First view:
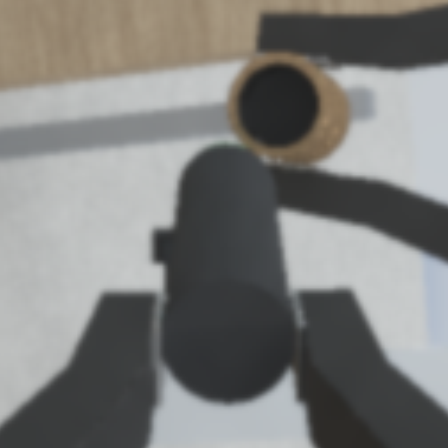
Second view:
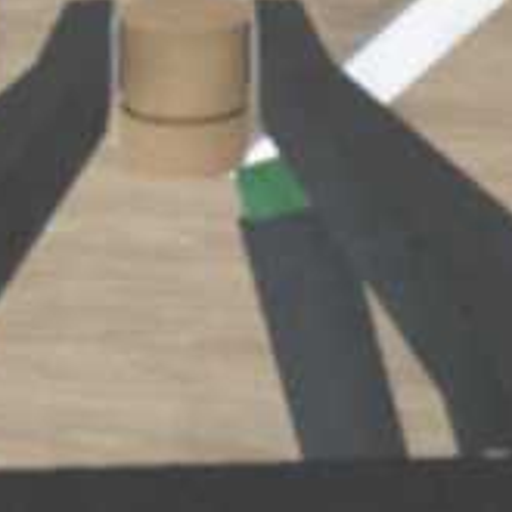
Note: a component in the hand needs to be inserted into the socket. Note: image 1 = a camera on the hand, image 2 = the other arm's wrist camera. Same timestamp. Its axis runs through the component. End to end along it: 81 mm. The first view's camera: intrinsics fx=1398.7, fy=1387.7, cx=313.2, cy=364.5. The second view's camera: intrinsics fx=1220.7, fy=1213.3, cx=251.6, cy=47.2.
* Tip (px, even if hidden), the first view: (226, 180)
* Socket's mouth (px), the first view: (277, 105)
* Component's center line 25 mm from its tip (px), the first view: (226, 218)
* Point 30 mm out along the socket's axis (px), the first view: (237, 87)
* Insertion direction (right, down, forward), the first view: [0.19, -0.09, 0.98]
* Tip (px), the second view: (275, 159)
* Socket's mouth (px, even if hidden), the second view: (184, 158)
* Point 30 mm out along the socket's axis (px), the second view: (184, 333)
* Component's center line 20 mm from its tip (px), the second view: (308, 280)
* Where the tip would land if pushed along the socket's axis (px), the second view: (276, 141)
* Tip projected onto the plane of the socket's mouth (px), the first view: (230, 180)

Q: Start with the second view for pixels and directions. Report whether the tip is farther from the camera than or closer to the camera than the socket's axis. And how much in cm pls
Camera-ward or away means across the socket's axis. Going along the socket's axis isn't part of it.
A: 0.76 cm farther

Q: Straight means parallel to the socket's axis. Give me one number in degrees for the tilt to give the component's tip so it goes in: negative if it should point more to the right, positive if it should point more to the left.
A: -16°

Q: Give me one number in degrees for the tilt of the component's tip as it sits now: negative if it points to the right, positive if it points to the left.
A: +16°

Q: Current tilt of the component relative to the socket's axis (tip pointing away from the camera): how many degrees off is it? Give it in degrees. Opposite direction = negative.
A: 16

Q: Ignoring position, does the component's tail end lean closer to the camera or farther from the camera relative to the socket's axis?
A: Closer
